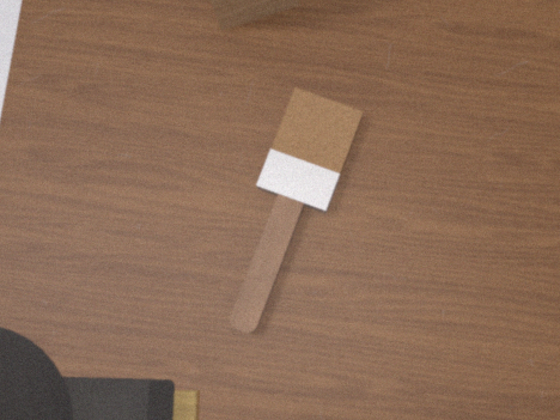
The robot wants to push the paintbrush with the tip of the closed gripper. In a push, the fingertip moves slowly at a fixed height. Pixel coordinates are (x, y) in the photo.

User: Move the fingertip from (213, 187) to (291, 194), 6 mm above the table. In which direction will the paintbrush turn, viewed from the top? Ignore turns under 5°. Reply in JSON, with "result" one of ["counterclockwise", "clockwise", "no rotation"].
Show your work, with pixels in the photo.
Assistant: In the photo, it goes mostly right.
The center of mass is at (294, 192).
The push's line passes through the center of mass.
Pushing right, through the center of mass, slides it with almost no turn.
Answer: {"result": "no rotation"}
